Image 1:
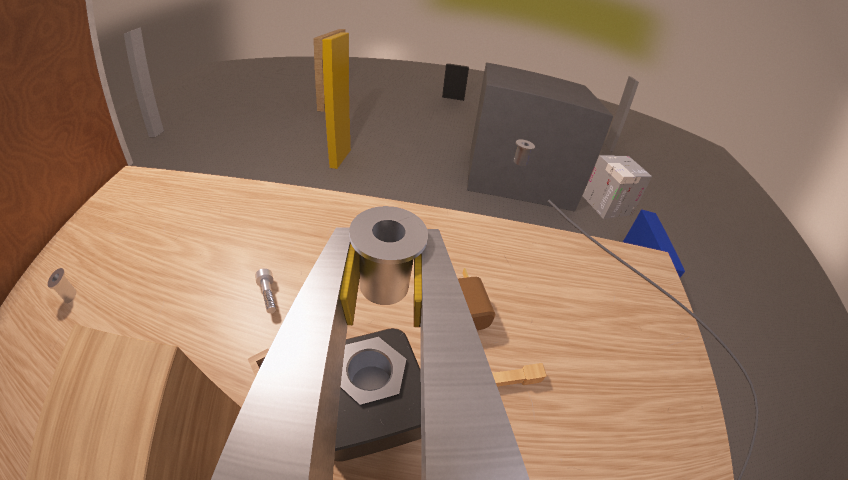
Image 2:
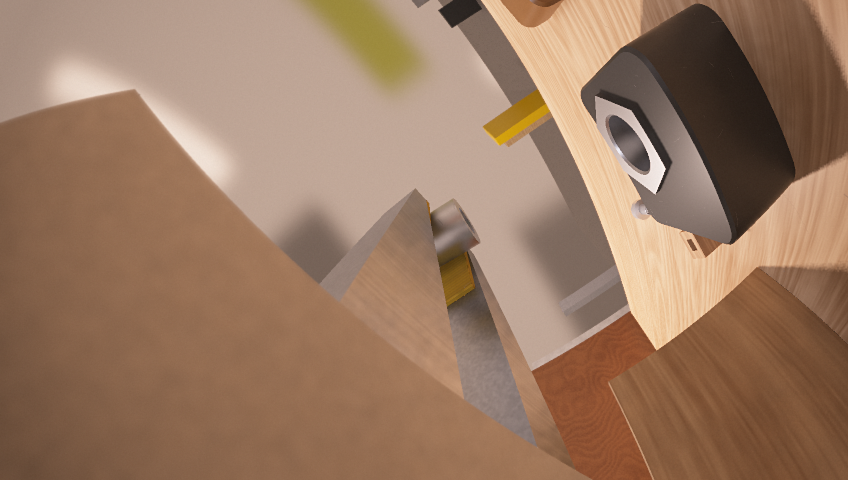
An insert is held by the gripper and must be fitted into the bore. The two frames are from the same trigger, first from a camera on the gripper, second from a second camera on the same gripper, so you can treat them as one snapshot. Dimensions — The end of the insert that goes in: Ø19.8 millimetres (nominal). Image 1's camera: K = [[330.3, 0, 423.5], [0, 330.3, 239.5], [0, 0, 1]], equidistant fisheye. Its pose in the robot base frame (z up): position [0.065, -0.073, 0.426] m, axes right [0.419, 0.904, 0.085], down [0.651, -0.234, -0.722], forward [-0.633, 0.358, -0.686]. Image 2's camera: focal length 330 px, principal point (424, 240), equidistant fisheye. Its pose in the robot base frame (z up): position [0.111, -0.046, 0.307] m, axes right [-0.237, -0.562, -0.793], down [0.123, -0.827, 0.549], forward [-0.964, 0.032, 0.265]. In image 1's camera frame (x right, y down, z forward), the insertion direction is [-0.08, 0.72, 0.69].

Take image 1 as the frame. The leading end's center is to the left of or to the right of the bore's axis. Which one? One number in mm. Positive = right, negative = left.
9
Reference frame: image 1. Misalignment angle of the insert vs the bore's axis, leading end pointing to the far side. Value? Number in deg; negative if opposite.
0
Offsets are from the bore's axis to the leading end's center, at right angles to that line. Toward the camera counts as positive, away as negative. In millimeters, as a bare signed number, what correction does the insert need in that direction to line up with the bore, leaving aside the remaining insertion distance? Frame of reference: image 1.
6
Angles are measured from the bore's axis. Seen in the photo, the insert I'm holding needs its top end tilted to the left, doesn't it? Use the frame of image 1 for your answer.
Yes
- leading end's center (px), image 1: (384, 284)
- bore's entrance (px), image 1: (369, 369)
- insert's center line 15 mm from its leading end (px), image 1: (386, 259)
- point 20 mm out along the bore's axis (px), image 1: (367, 353)
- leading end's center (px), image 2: (467, 220)
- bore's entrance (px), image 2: (627, 144)
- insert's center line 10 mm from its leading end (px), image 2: (444, 234)
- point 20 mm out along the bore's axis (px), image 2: (587, 173)
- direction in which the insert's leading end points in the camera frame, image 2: [0.82, -0.51, -0.24]
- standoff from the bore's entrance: 67 mm
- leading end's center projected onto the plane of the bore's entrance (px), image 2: (608, 122)
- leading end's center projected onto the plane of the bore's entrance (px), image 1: (385, 358)
